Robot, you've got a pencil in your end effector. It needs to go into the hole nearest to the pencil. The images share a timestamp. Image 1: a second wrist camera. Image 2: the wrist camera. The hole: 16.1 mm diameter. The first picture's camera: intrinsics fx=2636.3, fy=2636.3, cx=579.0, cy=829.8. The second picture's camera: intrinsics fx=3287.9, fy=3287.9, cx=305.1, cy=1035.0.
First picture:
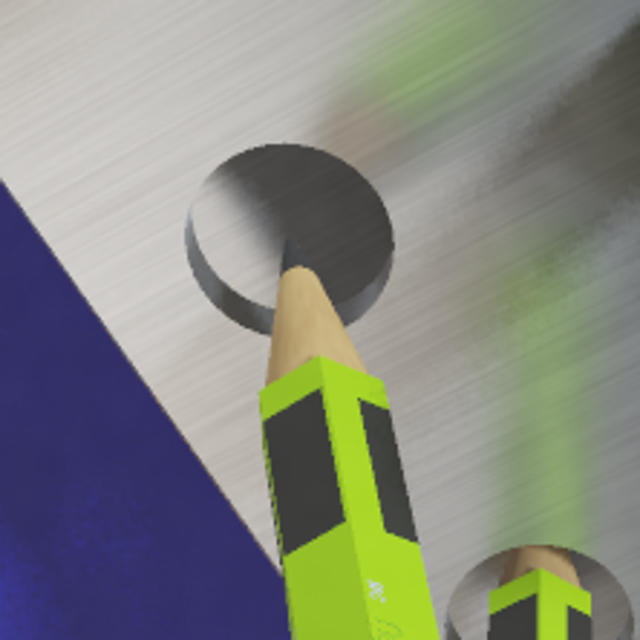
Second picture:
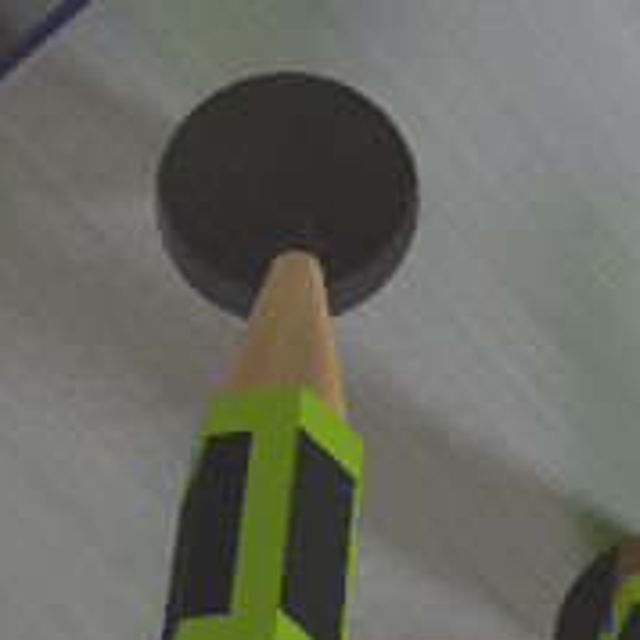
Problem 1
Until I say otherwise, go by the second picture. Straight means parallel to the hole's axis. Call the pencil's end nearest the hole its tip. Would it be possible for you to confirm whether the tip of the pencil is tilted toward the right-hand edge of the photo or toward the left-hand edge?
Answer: It is tilted toward the right-hand edge.
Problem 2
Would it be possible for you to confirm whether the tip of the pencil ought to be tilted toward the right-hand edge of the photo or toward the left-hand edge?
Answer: It ought to be tilted toward the left-hand edge.
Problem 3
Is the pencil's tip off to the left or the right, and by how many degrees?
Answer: The right, 4.8°
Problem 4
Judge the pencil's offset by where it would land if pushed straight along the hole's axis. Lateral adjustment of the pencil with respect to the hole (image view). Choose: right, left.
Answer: Left
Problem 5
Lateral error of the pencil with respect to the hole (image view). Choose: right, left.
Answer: Right
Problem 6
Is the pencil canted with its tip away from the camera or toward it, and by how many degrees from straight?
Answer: Tip toward the camera, 10.1°
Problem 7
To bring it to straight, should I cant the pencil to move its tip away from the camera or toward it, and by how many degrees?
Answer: Tip away from the camera, 10.1°
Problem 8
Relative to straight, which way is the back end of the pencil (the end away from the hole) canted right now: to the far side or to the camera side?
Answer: Far side
